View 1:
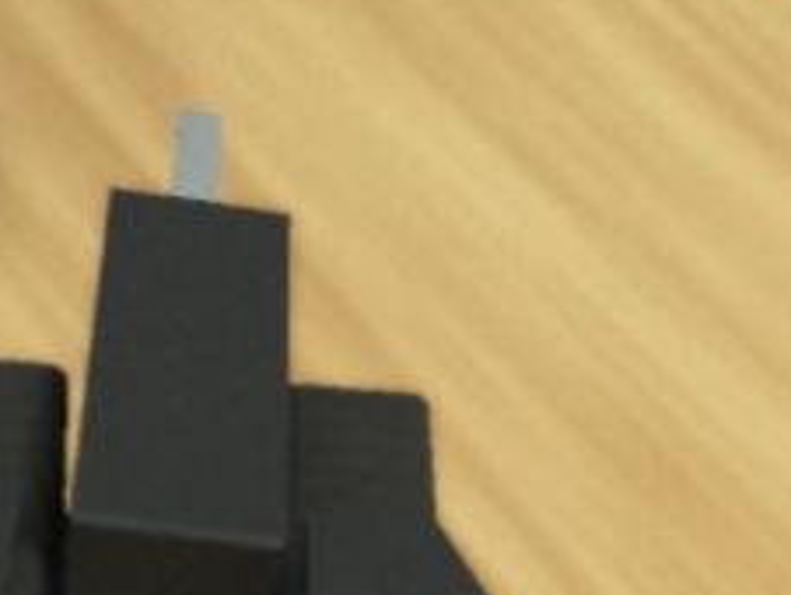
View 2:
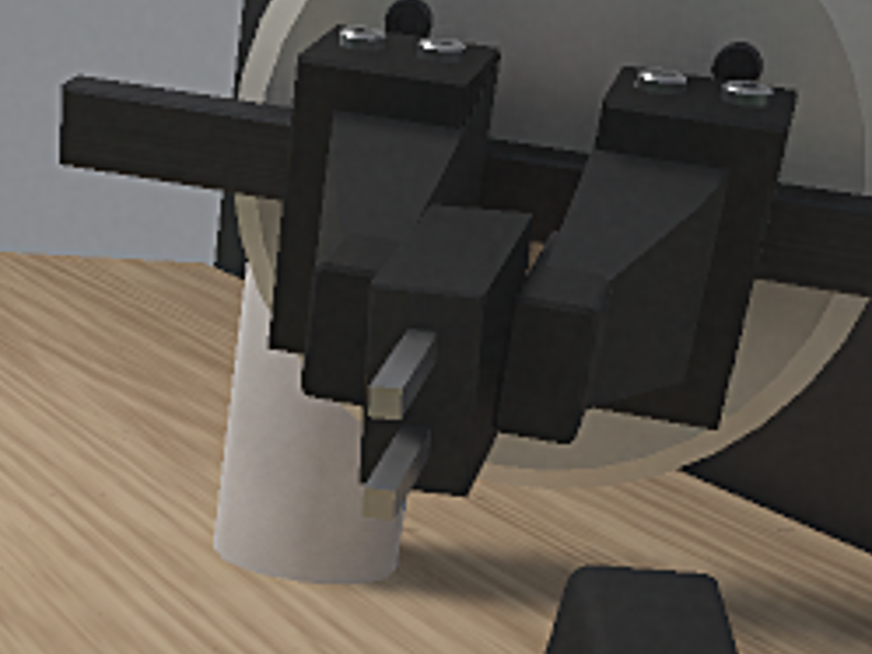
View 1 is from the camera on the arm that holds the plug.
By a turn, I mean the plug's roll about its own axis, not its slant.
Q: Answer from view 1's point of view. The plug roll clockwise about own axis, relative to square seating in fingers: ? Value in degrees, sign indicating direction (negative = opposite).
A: 4
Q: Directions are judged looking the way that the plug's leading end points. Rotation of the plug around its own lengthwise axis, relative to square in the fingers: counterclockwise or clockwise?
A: Clockwise
